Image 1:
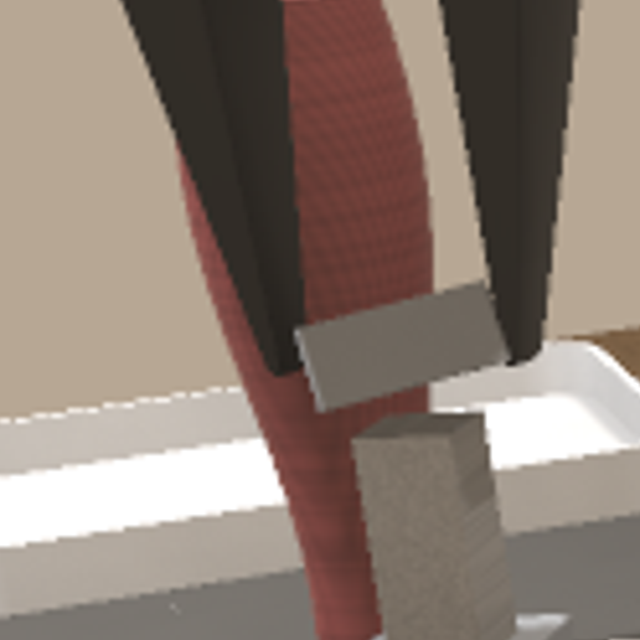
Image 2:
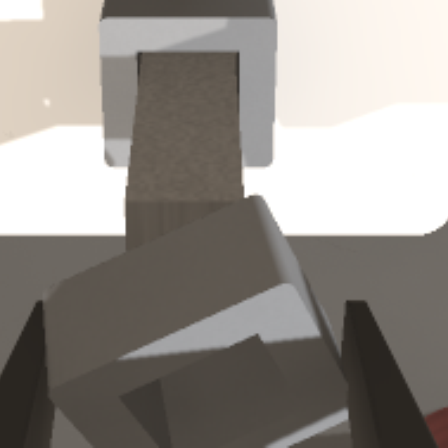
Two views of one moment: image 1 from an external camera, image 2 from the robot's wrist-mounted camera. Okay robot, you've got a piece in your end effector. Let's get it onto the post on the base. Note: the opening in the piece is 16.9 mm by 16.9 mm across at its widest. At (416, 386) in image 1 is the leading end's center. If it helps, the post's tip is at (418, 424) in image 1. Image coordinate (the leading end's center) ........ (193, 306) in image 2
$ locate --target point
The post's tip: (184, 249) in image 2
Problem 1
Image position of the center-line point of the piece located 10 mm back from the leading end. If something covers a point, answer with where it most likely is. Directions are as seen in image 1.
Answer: (397, 323)
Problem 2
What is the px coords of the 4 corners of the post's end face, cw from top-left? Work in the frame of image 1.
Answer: (351, 439), (388, 414), (483, 410), (449, 435)
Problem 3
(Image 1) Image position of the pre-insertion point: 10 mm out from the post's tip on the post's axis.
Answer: (407, 360)
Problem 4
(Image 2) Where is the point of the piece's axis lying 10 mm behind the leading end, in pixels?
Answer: (209, 381)
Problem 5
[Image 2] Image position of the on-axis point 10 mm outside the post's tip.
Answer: (183, 310)
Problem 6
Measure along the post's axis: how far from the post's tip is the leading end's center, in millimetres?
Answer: 4.9 mm
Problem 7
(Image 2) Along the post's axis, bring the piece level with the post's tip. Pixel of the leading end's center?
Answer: (193, 276)
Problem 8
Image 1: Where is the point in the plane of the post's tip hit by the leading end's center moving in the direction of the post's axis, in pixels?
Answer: (421, 418)
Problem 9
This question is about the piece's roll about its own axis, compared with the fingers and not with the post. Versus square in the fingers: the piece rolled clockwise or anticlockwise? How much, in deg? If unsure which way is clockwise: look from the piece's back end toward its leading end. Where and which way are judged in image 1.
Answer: Anticlockwise, 22 degrees
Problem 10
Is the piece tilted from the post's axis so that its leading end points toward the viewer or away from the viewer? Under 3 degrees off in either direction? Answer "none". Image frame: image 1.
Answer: Toward
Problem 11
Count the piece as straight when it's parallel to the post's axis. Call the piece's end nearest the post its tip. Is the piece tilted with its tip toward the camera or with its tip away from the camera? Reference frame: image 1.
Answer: It's tilted 12° with its tip toward the camera.
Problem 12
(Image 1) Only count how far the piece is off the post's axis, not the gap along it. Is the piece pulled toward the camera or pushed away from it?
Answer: pushed
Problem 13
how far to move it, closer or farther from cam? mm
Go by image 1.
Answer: closer, 4.6 mm
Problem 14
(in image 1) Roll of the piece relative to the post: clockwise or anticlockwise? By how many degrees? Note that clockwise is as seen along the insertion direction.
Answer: Anticlockwise, 22 degrees
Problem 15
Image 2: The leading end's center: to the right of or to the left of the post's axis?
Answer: Right
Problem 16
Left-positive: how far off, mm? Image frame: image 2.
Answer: -1.2 mm
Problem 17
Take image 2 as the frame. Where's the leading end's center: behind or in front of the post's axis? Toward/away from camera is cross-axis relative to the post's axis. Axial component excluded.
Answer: Behind
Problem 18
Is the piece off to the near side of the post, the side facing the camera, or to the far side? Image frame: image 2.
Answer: far
